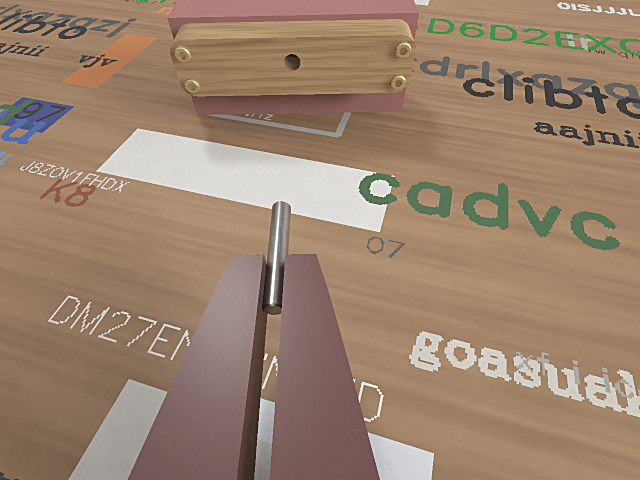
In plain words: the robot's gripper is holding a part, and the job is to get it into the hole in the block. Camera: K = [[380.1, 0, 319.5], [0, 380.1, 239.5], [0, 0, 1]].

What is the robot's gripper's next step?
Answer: It's lined up and straight, so push it straight in.
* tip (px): (281, 206)
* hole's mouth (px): (292, 62)
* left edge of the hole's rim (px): (283, 61)
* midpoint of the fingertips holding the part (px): (277, 267)
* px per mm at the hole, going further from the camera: 2.3
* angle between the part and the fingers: 0 degrees
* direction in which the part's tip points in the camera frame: [0.00, -0.79, 0.62]
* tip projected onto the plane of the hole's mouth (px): (293, 61)
